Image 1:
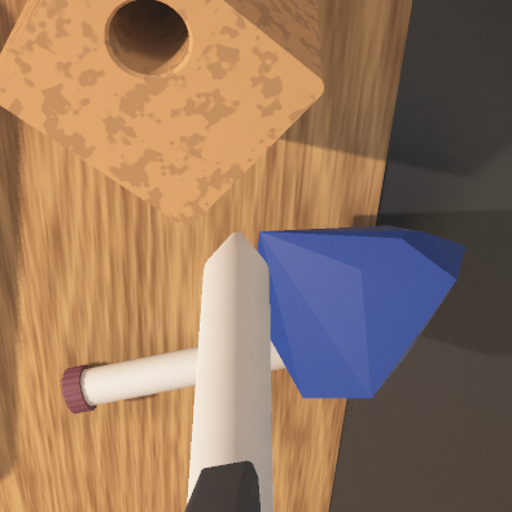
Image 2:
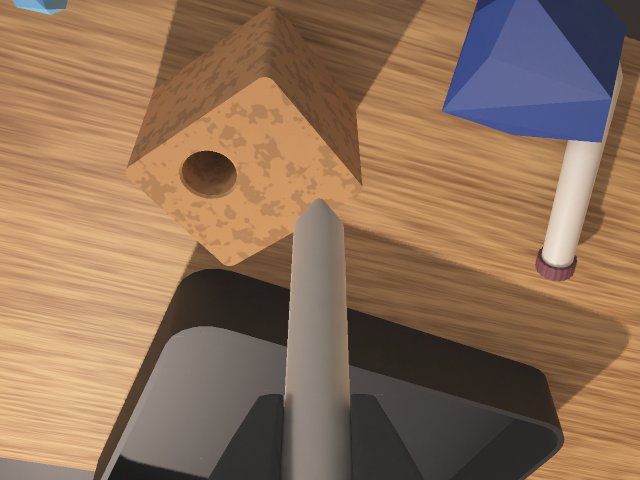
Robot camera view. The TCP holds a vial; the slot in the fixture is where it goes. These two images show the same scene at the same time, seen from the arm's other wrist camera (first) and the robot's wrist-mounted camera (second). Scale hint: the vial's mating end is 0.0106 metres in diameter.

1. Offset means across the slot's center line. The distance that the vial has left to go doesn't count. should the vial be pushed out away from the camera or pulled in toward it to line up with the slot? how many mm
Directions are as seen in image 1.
pulled in toward the camera, 21.8 mm
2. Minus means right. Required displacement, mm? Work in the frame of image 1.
19.2 mm
